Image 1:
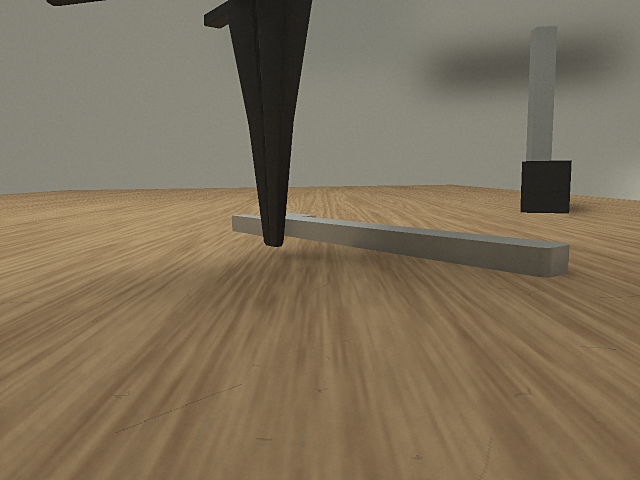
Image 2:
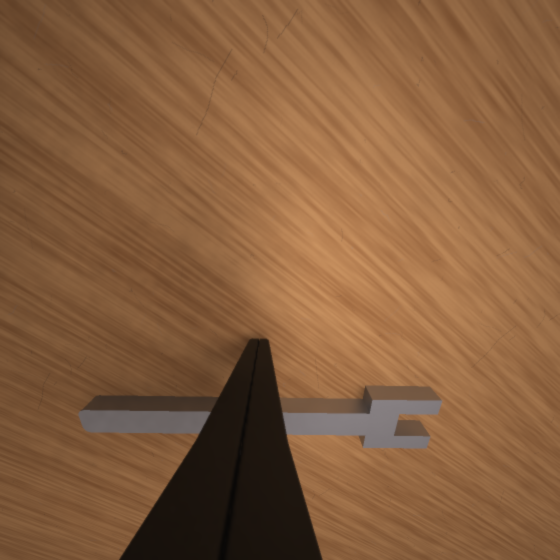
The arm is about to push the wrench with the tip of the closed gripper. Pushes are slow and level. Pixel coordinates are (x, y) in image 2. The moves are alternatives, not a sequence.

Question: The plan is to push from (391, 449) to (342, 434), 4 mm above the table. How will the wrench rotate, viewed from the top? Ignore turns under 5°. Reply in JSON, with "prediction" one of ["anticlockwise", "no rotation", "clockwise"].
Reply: {"prediction": "no rotation"}

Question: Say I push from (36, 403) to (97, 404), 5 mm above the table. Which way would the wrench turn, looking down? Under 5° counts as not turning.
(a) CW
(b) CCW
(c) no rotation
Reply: c
